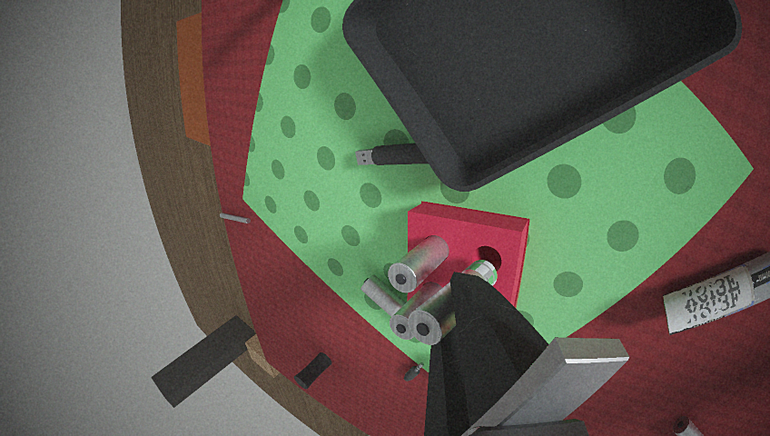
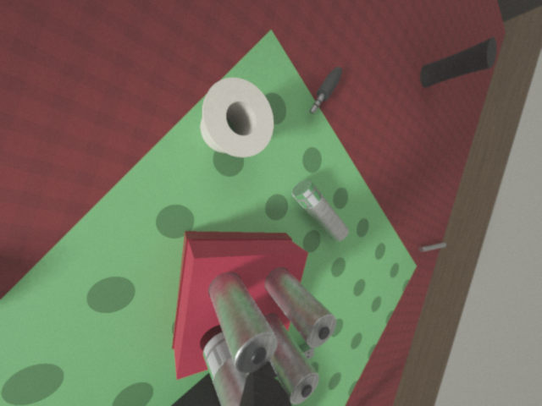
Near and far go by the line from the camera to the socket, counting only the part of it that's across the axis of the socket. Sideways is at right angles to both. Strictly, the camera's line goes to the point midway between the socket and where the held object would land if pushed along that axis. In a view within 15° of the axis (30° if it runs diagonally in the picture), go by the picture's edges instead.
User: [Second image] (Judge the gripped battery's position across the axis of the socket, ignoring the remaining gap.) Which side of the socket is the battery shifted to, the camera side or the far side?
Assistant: The camera side, 3.8 mm.
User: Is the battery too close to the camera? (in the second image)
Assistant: Yes.
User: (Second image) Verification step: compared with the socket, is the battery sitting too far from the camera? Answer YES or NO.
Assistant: NO
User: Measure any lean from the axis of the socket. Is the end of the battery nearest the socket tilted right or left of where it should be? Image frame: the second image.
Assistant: left
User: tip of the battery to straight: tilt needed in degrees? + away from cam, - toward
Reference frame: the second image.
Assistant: +4°
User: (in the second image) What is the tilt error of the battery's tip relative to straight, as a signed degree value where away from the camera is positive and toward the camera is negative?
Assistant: -4°
